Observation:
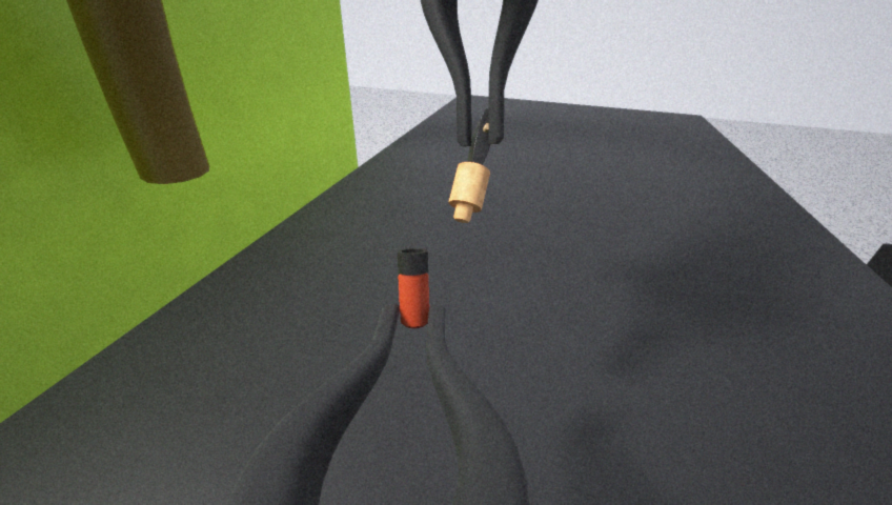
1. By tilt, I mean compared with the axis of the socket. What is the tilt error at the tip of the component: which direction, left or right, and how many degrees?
Left, 15°
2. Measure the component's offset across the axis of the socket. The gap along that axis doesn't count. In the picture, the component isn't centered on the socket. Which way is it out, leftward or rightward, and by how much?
Rightward, 17 mm
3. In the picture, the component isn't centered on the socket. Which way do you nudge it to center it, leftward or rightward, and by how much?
Leftward, 17 mm
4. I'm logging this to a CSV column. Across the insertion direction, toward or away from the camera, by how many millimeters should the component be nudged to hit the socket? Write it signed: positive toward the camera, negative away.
23
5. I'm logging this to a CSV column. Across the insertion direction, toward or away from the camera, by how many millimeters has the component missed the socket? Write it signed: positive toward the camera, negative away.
-23
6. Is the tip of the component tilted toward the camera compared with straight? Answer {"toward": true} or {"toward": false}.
{"toward": true}
